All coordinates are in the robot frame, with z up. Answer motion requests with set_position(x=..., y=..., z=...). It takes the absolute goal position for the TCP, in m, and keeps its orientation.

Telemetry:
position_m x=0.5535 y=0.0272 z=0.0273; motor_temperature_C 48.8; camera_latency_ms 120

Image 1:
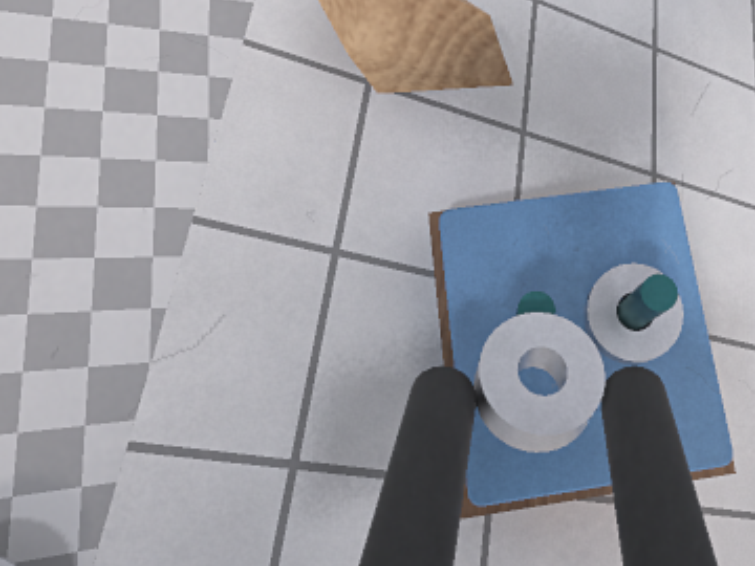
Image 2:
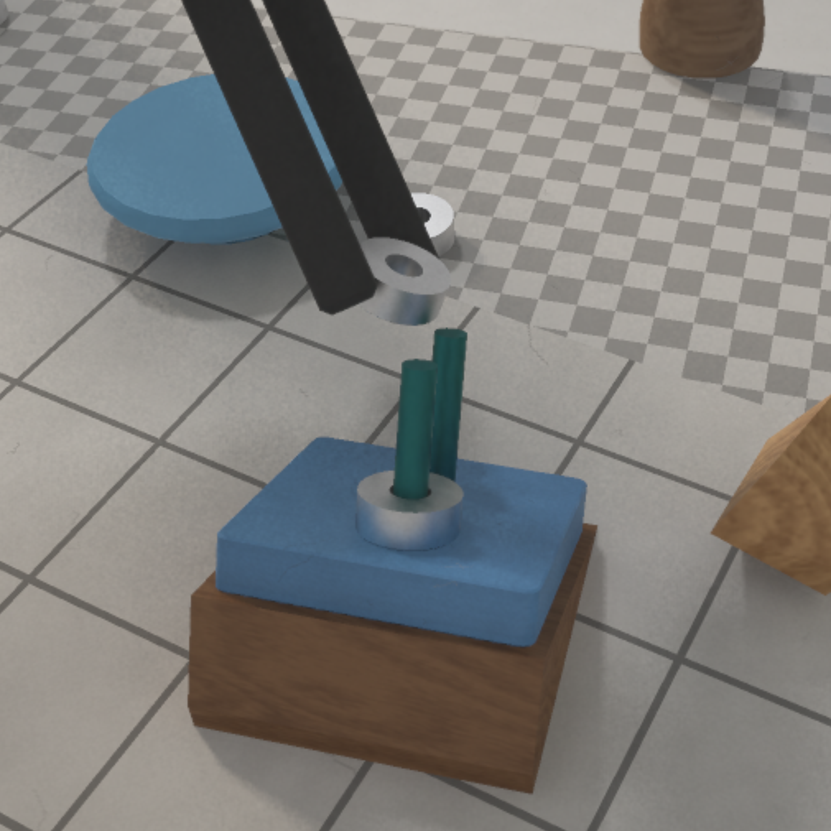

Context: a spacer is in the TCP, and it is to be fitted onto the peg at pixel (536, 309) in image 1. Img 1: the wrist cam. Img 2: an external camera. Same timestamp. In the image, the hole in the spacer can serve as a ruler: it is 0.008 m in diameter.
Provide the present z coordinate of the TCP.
0.0273 m

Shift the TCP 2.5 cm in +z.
set_position(x=0.5535, y=0.0272, z=0.0523)

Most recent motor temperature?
48.8 C
